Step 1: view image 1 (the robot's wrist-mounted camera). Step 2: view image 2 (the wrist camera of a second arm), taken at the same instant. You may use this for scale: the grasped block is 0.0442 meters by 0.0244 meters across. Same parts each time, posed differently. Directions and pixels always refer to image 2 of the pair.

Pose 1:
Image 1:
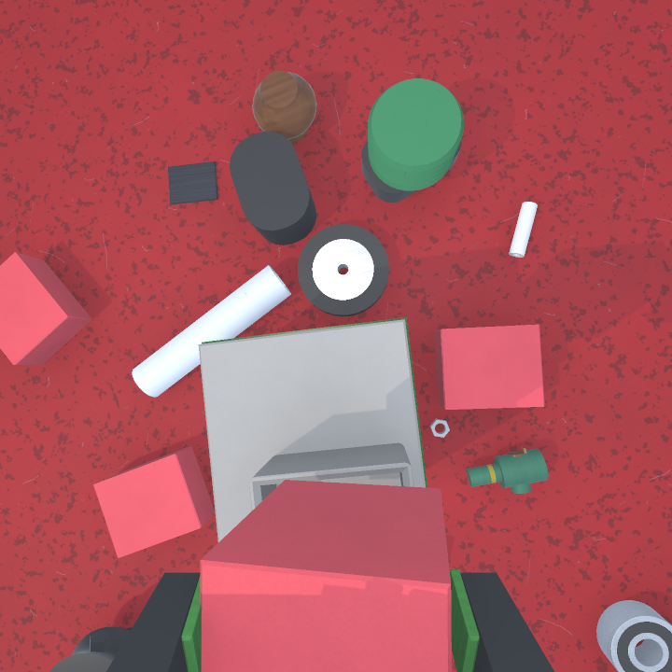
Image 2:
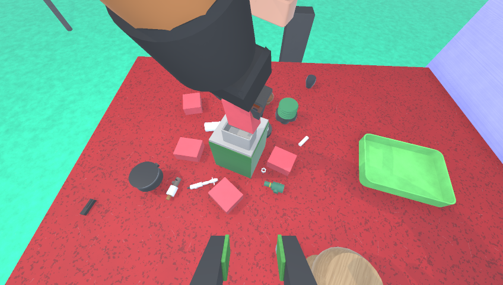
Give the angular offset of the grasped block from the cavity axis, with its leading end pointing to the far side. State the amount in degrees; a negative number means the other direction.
-3
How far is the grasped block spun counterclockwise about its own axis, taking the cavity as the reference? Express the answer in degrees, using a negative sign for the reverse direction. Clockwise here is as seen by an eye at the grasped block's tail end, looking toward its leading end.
-7
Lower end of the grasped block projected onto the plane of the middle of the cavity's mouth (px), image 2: x=244, y=128

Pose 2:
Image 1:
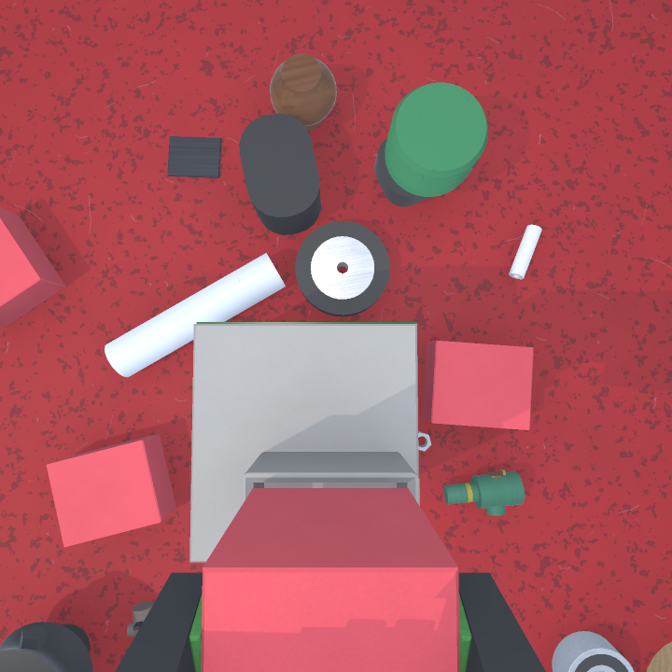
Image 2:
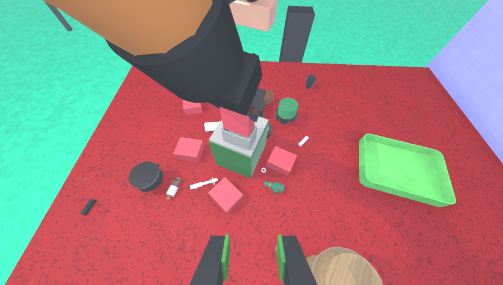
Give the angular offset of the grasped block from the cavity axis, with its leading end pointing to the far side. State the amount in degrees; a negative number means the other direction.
0
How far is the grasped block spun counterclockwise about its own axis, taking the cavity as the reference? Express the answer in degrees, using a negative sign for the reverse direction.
0
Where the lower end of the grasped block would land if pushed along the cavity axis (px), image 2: x=239, y=127

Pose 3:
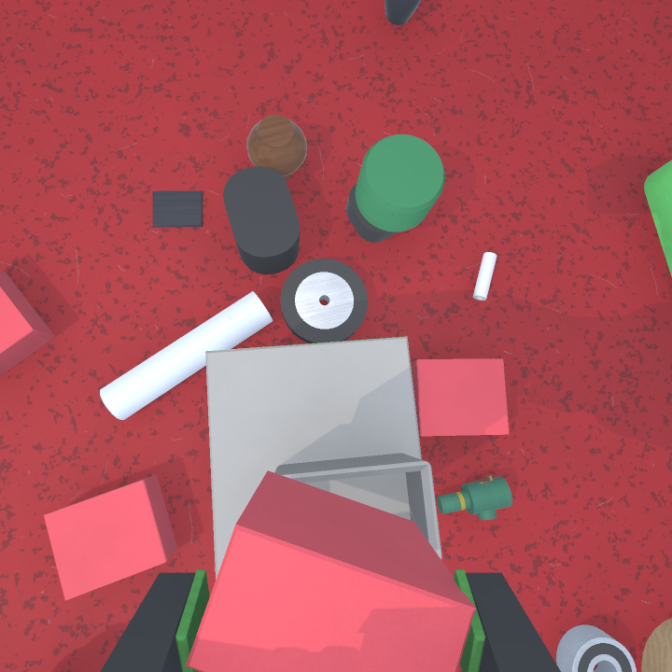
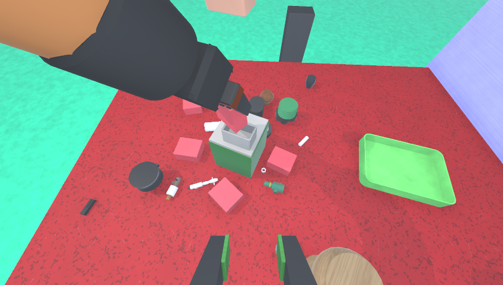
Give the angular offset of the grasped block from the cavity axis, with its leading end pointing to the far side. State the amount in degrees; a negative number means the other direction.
1
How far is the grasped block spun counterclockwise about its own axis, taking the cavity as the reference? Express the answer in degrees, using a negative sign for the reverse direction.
-24
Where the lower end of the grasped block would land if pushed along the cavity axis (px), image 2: x=233, y=125
